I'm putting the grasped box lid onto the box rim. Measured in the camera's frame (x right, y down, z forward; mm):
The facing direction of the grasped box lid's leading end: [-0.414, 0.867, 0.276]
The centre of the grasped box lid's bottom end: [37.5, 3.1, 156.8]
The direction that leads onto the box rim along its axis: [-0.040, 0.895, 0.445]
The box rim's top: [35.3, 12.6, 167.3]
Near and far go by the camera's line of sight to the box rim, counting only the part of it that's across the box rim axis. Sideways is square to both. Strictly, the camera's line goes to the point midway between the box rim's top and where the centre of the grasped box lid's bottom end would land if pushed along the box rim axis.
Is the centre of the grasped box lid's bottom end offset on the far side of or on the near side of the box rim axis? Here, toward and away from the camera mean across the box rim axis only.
near side
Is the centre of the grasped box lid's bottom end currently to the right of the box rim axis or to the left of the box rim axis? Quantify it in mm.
3 mm right
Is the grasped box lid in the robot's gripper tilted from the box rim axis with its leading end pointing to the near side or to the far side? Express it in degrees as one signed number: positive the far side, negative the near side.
-14
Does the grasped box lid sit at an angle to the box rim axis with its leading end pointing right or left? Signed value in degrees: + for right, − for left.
-19
